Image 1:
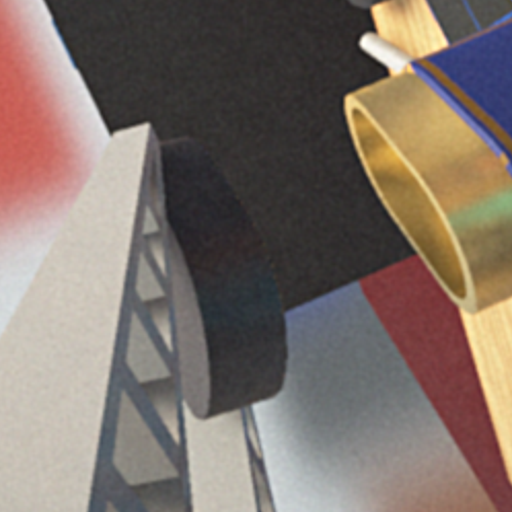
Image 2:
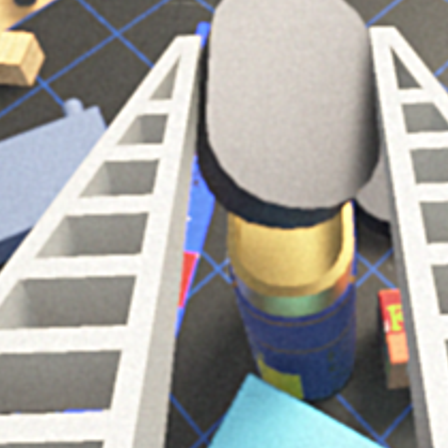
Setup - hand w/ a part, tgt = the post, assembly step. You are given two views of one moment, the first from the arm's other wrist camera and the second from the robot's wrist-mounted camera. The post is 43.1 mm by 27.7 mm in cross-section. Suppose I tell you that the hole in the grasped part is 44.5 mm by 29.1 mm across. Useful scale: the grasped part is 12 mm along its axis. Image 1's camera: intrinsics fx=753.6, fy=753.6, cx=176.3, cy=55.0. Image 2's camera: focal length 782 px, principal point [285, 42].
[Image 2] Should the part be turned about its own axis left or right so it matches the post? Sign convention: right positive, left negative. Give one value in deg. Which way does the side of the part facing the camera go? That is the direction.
-1
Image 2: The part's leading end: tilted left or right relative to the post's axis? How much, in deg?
Left, 19 deg
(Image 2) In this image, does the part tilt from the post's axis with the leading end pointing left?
Yes
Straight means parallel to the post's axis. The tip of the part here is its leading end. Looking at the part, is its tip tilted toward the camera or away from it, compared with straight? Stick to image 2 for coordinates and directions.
away
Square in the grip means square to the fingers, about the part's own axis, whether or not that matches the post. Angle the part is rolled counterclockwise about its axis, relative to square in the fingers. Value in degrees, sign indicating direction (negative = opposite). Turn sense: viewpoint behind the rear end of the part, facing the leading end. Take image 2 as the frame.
0
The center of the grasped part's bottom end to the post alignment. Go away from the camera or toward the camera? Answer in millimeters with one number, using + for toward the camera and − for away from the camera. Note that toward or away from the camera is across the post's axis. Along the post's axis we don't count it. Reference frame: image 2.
4.1
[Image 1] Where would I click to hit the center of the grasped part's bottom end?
[224, 256]
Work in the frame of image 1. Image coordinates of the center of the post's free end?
[403, 197]
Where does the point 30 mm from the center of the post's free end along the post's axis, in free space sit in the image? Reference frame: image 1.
[240, 268]
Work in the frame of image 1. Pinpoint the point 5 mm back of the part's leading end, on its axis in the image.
[197, 263]
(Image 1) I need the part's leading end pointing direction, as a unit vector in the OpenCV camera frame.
[0.94, -0.16, 0.29]
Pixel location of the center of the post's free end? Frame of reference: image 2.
[289, 204]
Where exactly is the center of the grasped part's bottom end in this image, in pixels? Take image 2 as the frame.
[278, 112]
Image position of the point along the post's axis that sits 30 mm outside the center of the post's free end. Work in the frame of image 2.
[279, 134]
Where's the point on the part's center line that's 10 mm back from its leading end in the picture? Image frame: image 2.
[292, 89]
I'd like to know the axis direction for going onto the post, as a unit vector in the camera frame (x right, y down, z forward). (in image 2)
[0.06, 0.62, 0.78]
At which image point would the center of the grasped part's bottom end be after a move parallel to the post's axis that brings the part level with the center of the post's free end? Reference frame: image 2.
[288, 188]
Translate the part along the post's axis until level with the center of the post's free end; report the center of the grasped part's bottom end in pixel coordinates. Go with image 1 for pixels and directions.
[392, 182]
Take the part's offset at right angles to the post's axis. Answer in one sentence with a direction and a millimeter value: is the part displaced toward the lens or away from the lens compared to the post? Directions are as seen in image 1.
It is displaced 2.9 mm away from the lens.
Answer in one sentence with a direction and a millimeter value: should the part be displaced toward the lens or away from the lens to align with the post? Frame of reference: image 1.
It should be displaced 2.9 mm toward the lens.
